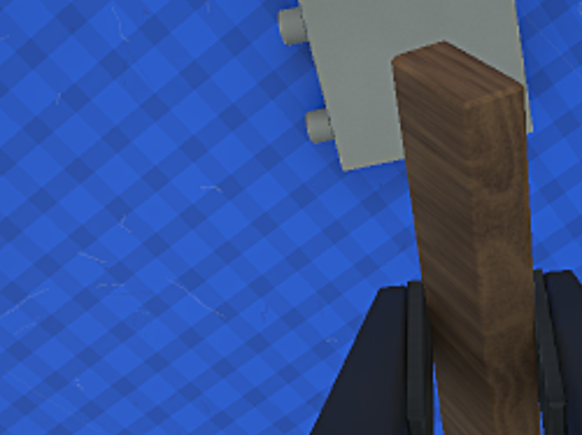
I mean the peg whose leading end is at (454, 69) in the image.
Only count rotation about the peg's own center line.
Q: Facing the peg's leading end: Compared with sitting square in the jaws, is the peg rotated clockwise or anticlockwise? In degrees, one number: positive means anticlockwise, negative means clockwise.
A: 29
